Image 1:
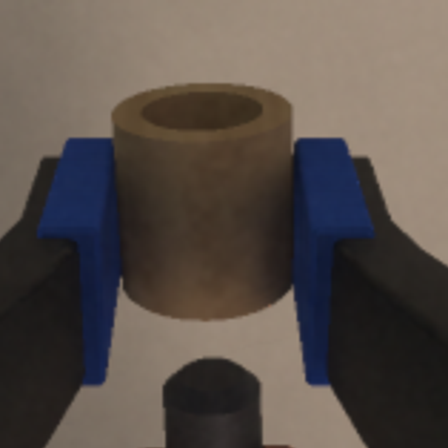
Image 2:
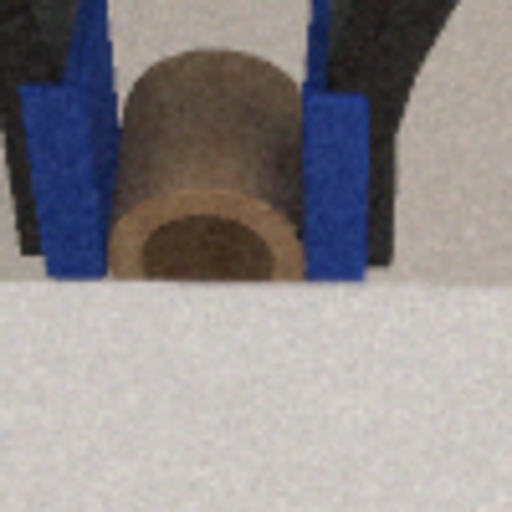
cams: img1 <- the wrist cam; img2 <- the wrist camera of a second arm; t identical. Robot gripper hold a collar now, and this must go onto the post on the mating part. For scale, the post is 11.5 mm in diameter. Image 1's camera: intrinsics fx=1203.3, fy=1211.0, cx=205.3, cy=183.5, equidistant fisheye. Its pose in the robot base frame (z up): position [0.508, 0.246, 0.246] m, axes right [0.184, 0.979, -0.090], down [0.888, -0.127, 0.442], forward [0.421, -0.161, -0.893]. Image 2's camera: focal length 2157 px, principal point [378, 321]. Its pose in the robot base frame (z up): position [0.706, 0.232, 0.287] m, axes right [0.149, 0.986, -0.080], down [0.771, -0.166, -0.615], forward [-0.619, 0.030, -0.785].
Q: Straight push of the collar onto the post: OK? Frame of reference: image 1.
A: Yes. It's lined up and straight, so slide it straight on.
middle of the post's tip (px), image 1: [211, 373]
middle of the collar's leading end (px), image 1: [207, 281]
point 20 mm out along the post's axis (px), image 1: [205, 213]
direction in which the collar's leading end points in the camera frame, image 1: [0.03, 0.93, 0.38]
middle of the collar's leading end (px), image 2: [206, 262]
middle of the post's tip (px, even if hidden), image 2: [199, 358]
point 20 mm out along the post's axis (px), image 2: [211, 202]
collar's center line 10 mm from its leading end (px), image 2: [212, 188]
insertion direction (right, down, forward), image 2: [0.00, 0.74, -0.67]
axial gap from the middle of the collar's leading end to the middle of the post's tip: 12 mm
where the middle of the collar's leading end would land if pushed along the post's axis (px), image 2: [199, 358]
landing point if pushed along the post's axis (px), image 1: [211, 373]
